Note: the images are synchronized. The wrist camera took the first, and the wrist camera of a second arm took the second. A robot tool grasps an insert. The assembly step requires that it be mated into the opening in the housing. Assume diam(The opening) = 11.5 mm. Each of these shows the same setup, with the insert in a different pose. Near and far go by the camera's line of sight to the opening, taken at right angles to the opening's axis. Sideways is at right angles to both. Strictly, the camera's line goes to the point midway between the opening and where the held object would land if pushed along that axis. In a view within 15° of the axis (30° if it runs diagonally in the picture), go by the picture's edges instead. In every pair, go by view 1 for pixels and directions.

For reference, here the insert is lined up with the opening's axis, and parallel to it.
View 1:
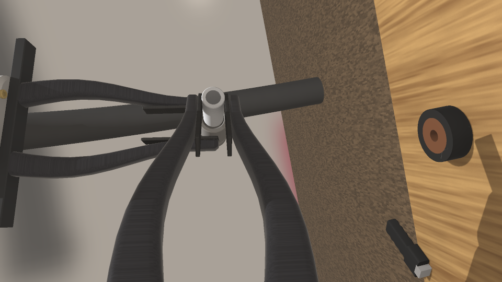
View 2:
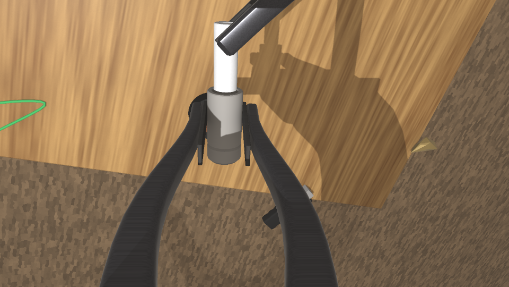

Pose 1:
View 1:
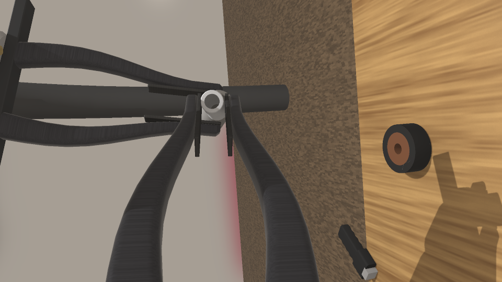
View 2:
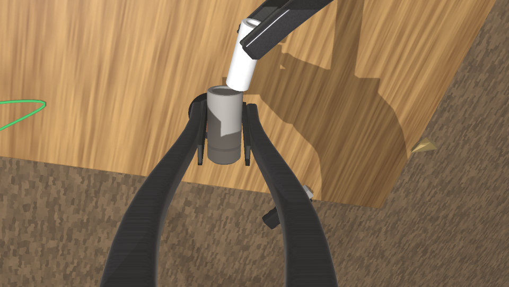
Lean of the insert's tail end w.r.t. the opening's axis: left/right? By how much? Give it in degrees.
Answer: Left, 8 degrees

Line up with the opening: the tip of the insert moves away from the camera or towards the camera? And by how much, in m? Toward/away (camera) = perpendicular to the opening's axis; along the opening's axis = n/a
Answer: Away, 0.006 m

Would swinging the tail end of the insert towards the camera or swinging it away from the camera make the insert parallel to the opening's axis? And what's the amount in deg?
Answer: Away, 17 degrees

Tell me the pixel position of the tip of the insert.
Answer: (217, 110)
